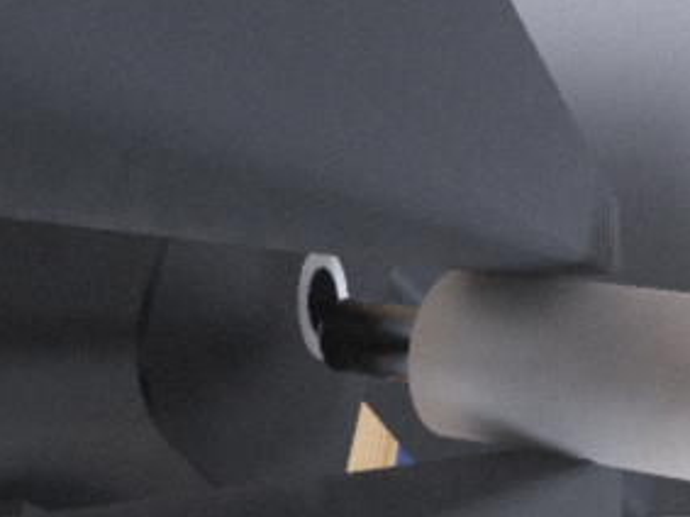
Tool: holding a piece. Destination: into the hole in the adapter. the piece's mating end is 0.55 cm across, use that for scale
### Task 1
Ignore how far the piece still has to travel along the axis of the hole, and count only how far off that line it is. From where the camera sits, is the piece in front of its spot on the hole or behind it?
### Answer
in front
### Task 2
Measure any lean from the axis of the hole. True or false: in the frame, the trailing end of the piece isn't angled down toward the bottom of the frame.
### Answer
False
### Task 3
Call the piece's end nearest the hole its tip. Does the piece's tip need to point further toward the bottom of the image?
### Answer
Yes
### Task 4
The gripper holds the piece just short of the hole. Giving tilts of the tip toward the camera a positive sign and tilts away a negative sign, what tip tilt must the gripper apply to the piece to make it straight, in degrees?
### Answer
+12°
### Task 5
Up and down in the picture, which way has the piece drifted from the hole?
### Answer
Down
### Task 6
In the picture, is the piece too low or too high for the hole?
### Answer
It's too low in the picture.
